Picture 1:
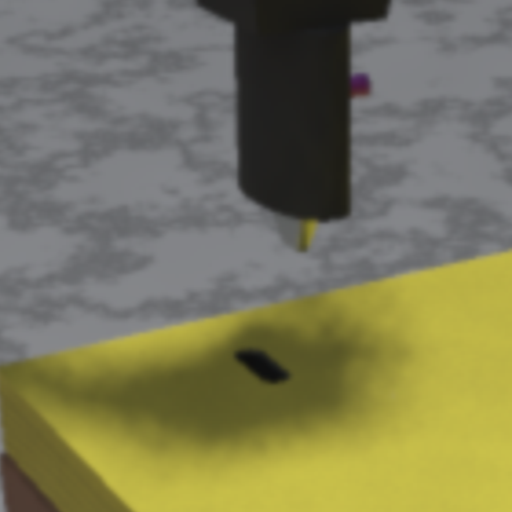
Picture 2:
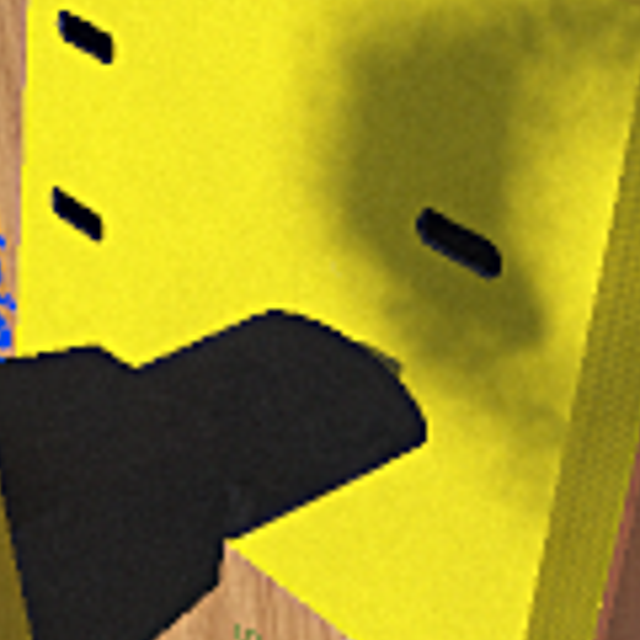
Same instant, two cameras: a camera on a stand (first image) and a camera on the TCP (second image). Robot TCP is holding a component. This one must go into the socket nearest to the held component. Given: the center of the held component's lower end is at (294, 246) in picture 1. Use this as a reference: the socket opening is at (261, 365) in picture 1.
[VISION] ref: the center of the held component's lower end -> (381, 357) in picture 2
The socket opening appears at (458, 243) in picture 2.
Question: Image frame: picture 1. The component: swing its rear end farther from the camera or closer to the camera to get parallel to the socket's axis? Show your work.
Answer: If it were straight, the component would be seen about 69° from end-on
It's seen about 73° from end-on
Its rear end leans 73 - 69 = 4° farther from the camera, so its leading end points closer to the camera
Final answer: closer

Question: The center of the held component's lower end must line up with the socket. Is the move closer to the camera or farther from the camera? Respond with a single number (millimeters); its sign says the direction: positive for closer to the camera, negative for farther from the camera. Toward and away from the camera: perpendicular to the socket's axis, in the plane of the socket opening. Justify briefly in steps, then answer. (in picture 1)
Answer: Picture 1: leading end at (294, 246), socket at (261, 365)
Picture 2: leading end at (381, 357), socket at (458, 243)
Let g be the gap along the axis, d the offset away from picture 1's camera, and s the offset to the right in picture 1
s ≈ 4.2 mm
In picture 1 it looks 12.7 mm out along the axis: 0.92 g + 0.4 d = 12.7
In picture 2 it looks 7.1 mm across the axis (down is positive): 0.87 d + 0.49 s = 7.1
Solving: g = 11.3 mm, d = 5.8 mm
Final answer: 5.8
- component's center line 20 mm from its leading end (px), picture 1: (291, 59)
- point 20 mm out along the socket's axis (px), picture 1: (252, 189)
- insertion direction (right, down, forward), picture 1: [0.05, 0.81, 0.59]
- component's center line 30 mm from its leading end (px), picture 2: (108, 485)
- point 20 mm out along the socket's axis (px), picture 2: (281, 302)
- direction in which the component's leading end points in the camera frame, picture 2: [0.81, -0.37, 0.45]
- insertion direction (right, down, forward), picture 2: [0.84, -0.30, 0.45]
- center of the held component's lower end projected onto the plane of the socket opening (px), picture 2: (477, 323)
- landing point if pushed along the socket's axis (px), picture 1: (298, 342)

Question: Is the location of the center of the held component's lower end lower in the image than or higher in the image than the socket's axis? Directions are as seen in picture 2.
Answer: lower

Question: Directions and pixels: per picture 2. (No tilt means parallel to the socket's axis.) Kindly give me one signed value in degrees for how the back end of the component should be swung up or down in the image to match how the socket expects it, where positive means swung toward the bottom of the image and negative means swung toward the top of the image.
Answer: -4°

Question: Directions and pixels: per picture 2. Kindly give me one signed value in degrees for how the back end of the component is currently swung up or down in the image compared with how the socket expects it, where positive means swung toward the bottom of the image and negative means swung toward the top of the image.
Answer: +4°
